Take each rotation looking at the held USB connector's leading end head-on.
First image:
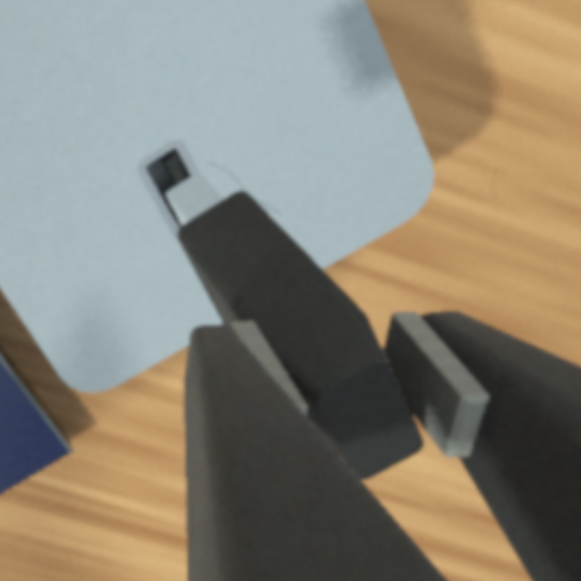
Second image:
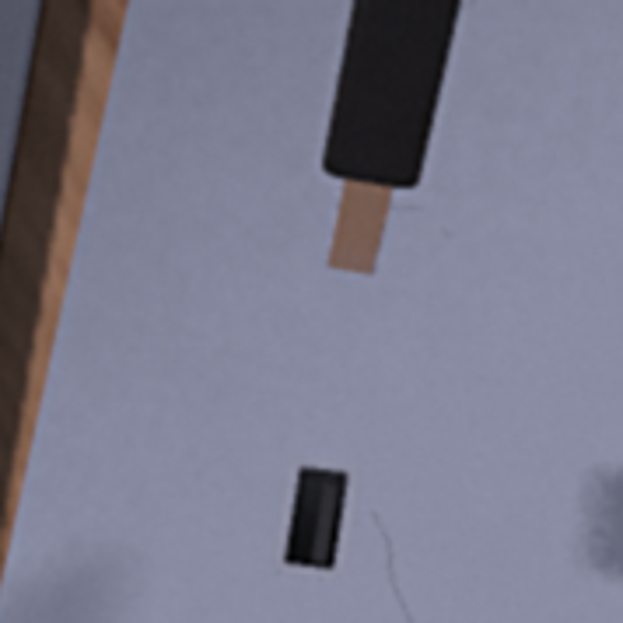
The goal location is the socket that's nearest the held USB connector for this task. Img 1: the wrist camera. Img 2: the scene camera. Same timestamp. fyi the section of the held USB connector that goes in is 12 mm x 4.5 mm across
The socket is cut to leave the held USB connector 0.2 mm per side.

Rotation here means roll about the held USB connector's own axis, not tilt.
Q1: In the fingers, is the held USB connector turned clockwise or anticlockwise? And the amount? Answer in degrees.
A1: 31.1° clockwise
